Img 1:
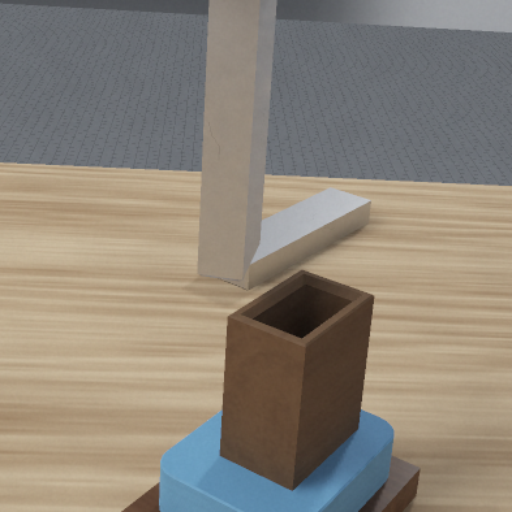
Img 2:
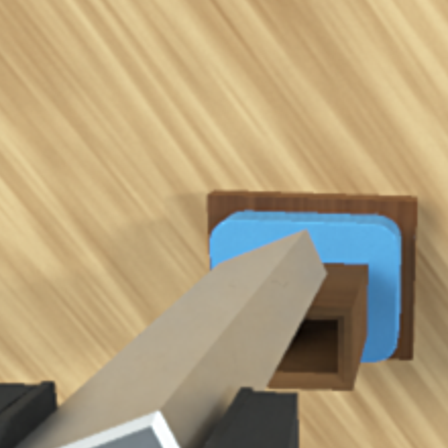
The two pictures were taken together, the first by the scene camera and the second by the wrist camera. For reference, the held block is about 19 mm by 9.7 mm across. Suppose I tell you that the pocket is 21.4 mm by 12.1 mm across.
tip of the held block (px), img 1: (229, 261)
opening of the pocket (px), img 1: (303, 304)
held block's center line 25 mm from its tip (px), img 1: (235, 152)
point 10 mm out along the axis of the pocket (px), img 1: (307, 261)
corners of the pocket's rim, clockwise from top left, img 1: (250, 313), (306, 278), (353, 295), (300, 333)
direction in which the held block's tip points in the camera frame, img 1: [-0.07, 0.92, 0.38]
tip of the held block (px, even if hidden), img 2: (273, 267)
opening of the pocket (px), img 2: (285, 348)
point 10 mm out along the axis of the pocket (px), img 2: (275, 367)
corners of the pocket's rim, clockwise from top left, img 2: (233, 319), (336, 322), (336, 376), (235, 373)
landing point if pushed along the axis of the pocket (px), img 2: (278, 261)
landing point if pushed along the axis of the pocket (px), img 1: (228, 279)
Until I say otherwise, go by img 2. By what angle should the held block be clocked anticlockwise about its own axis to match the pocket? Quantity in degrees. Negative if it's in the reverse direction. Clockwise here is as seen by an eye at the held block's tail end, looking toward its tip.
-23
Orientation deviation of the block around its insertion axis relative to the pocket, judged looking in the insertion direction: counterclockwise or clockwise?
counterclockwise
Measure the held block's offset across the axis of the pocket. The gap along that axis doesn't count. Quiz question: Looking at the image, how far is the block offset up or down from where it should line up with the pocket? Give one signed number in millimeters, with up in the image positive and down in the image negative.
+19 mm
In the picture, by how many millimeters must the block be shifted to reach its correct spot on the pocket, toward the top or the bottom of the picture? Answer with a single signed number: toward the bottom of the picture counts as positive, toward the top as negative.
+19 mm
